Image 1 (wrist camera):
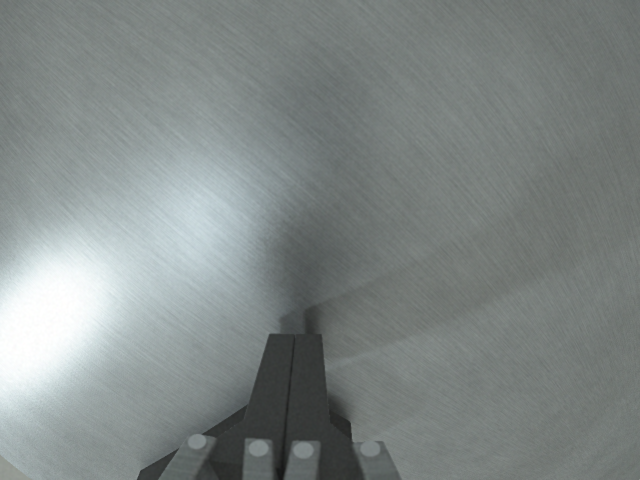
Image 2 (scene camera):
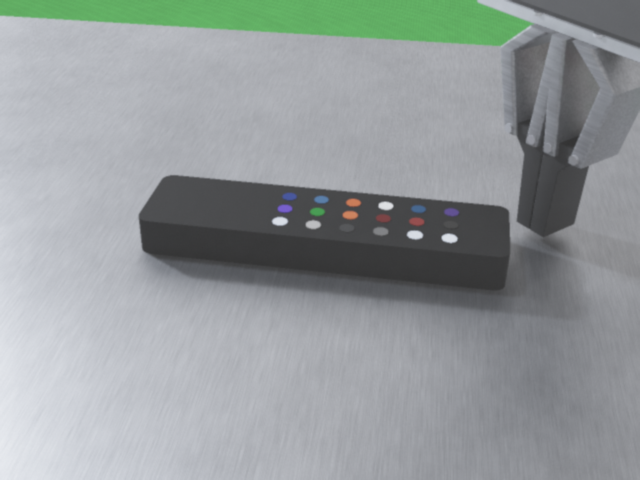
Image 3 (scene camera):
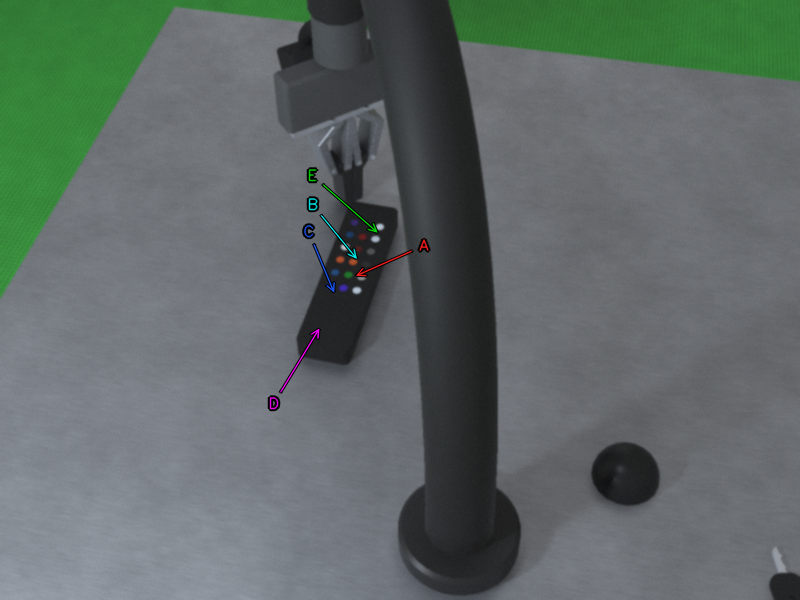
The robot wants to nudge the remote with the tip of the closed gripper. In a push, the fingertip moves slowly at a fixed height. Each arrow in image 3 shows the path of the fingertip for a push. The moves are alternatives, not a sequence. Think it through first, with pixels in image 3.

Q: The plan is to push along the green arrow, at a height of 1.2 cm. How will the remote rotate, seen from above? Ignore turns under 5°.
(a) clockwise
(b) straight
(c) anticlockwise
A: Center of mass: (350, 278)
Path: (323, 184) to (376, 231)
Looking along the push, its line passes 5.3 cm left of the center of mass.
Pushing on the left turns it clockwise.
Answer: a

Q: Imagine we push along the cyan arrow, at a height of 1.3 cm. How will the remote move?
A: Center of mass: (350, 278)
Path: (321, 215) to (356, 257)
Looking along the push, its line passes 1.6 cm left of the center of mass.
Pushing on the left turns it clockwise.
Answer: It slides, and turns clockwise by about 20° (seen from above).
